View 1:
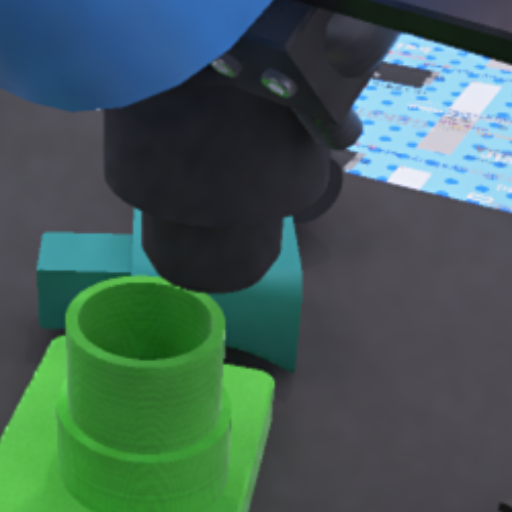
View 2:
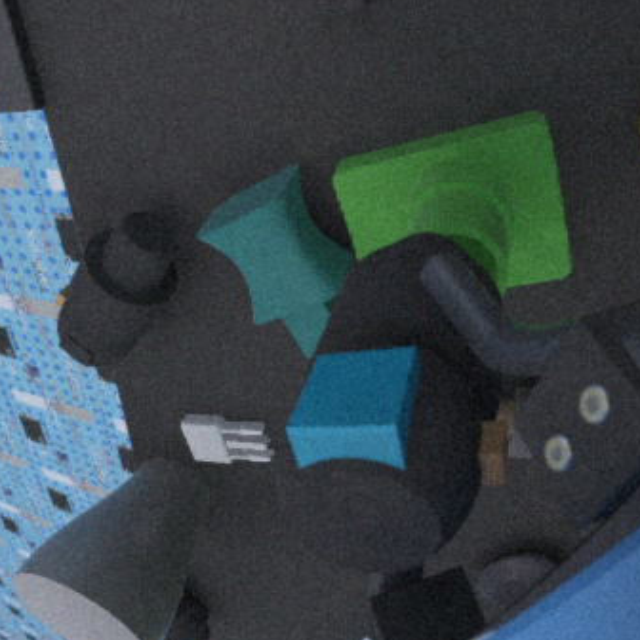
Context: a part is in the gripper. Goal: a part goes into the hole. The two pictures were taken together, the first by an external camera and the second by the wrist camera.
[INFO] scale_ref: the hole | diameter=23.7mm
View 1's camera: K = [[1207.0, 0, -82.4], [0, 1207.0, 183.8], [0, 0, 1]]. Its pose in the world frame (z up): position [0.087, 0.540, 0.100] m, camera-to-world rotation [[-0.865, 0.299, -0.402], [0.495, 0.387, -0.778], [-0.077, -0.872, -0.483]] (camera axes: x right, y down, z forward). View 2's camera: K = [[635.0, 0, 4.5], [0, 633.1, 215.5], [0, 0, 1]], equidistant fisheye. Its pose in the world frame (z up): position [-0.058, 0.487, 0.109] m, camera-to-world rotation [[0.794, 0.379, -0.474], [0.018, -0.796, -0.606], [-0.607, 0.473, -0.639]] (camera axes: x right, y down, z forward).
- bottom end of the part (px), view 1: [209, 262]
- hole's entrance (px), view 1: [144, 319]
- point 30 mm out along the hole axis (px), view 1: [147, 171]
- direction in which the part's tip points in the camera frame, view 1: [0.08, 0.87, 0.48]
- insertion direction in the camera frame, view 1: [0.08, 0.87, 0.48]
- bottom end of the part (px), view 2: [428, 270]
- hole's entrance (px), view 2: [453, 277]
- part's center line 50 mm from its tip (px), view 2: [390, 436]
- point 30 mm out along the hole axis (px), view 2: [441, 357]
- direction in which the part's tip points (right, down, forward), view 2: [0.61, -0.47, 0.64]
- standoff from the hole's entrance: 12 mm
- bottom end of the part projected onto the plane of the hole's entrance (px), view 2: [433, 242]
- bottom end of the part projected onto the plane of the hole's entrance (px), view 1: [206, 319]
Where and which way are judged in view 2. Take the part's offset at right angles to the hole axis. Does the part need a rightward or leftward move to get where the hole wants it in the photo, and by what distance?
Rightward, 6 mm
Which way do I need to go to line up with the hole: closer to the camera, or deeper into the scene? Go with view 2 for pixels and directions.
Deeper into the scene.
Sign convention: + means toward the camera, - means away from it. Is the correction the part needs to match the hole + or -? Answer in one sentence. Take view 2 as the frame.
The correction is -.
